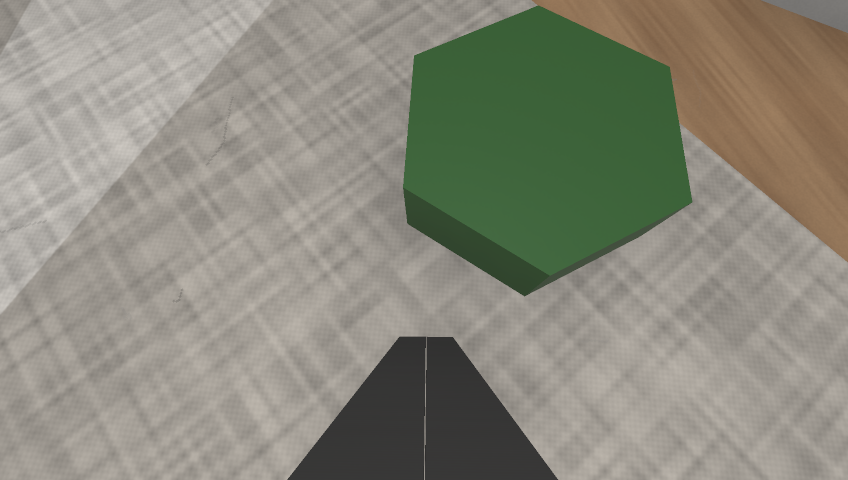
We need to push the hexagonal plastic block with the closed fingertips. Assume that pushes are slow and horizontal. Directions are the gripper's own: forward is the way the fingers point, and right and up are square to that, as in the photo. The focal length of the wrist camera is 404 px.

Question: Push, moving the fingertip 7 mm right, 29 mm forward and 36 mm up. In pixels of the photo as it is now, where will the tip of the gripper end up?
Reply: [451, 185]

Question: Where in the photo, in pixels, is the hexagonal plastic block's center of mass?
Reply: [531, 149]

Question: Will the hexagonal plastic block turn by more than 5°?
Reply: Yes.
